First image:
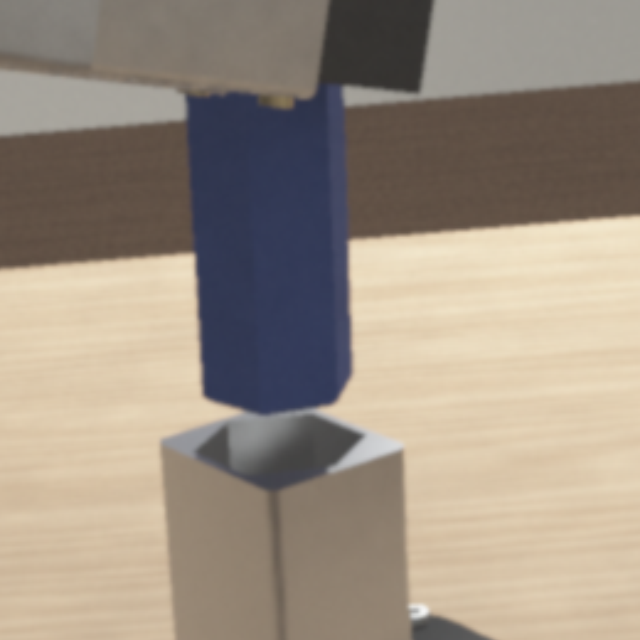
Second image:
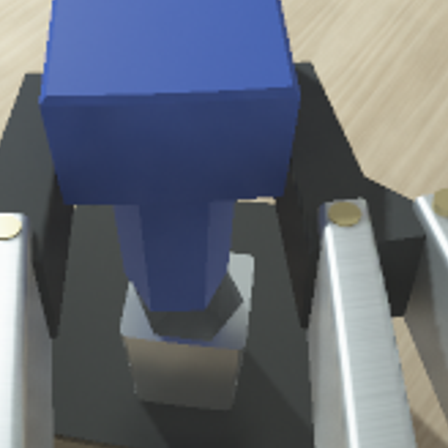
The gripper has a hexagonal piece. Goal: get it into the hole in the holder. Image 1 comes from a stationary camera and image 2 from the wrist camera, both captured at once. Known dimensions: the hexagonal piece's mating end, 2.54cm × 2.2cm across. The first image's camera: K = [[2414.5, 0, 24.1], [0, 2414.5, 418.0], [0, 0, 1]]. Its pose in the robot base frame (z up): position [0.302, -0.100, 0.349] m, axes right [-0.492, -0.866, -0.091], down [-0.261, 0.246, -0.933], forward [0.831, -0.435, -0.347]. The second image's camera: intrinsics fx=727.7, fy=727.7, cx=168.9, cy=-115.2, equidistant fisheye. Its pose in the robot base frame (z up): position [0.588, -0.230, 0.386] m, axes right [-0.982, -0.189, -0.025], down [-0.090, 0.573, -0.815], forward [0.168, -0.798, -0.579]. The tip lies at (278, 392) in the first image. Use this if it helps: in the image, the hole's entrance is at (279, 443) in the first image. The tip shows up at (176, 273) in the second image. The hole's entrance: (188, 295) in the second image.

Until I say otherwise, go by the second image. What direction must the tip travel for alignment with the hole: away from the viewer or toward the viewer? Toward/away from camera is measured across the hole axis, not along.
Toward
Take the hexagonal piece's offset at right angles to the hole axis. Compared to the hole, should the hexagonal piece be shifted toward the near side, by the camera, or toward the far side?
Toward the near side, 3 mm.
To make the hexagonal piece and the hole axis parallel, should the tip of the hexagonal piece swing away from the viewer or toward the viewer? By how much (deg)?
Away, 1.0 deg
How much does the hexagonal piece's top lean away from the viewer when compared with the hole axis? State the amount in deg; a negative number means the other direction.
1.0
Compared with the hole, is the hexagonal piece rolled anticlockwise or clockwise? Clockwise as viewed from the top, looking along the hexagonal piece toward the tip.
Anticlockwise
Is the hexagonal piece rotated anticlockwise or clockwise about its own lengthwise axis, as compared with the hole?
Anticlockwise
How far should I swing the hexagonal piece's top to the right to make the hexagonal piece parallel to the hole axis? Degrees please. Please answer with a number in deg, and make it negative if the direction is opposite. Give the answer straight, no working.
-0.1
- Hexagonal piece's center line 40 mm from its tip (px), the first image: (267, 148)
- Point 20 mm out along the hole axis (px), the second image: (188, 264)
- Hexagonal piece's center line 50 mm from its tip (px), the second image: (172, 166)
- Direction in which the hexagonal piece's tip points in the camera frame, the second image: [0.02, 0.82, 0.57]
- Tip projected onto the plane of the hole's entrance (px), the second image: (177, 284)
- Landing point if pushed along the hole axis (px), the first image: (280, 433)
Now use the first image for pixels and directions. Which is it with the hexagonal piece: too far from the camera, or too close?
Too far from the camera, 4 mm.
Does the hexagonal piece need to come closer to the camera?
Yes.
